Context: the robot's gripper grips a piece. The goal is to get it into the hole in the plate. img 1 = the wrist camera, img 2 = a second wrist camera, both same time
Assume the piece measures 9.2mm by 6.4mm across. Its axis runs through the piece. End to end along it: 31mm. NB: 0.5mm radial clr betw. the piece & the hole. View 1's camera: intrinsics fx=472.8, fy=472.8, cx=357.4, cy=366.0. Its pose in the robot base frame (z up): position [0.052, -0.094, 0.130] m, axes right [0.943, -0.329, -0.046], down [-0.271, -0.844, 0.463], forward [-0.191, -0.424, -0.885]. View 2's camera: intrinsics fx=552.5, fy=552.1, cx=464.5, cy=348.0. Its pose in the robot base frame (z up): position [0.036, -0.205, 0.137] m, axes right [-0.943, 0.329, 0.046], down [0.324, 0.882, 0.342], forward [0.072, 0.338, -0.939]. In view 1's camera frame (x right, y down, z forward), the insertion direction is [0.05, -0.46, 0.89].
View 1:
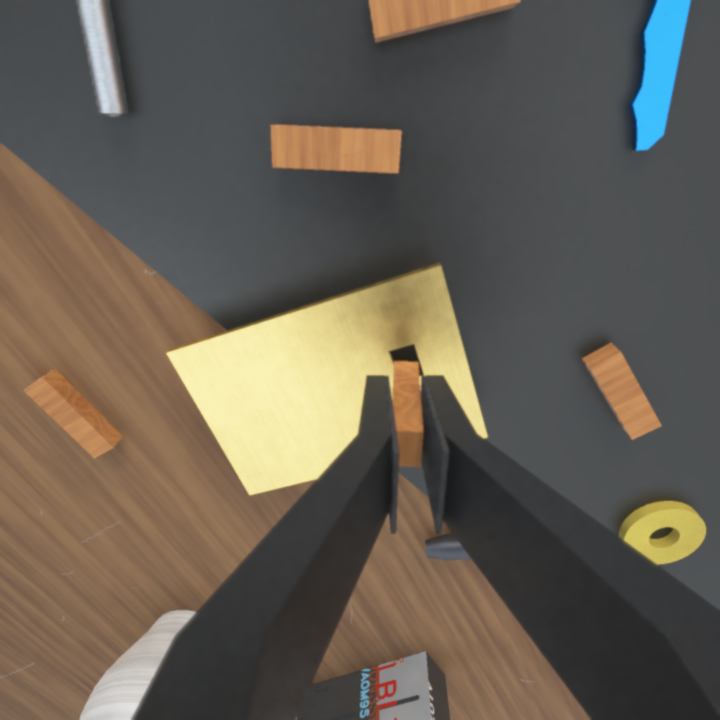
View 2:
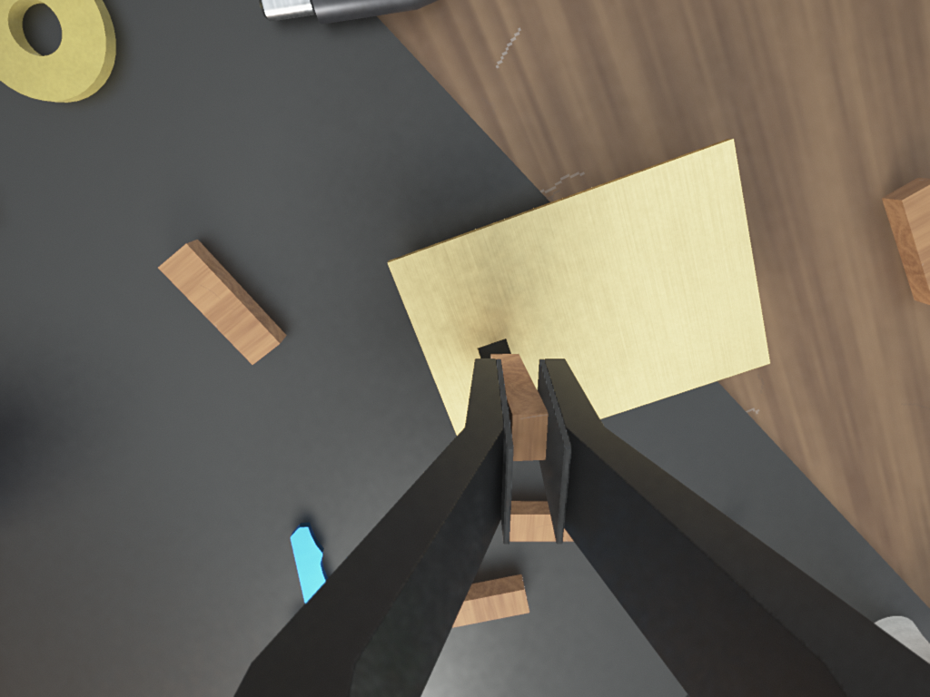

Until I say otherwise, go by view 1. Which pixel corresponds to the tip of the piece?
[405, 377]

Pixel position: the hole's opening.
[406, 363]

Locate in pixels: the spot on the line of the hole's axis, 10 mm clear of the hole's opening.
[408, 380]

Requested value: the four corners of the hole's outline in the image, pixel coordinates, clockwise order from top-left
[388, 351], [414, 343], [424, 375], [399, 381]

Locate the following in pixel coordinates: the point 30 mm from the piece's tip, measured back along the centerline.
[406, 447]

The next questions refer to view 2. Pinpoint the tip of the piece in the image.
[504, 372]

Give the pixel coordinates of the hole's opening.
[498, 361]

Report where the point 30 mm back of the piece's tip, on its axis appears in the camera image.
[528, 435]

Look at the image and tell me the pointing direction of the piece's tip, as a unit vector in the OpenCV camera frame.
[-0.08, -0.33, 0.94]

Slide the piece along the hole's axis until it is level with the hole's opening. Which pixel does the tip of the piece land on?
[501, 360]

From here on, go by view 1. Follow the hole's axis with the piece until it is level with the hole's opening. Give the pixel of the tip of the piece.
[403, 363]

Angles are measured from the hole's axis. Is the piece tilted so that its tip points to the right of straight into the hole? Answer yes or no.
yes

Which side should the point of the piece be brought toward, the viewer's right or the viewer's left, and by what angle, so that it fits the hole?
The viewer's left, 2°

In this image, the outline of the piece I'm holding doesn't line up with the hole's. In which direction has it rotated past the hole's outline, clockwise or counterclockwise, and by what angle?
Clockwise, 19°.

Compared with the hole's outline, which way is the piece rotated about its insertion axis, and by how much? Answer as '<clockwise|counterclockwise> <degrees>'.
clockwise 19

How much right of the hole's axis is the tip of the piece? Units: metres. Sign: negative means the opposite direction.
-0.0007

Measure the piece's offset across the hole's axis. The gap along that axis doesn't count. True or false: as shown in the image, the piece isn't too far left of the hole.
False

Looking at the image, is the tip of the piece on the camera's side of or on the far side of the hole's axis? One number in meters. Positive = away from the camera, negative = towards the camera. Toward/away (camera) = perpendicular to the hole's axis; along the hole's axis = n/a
0.0001

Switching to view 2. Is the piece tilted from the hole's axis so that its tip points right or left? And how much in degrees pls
Left, 2°

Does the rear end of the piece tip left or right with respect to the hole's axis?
Right
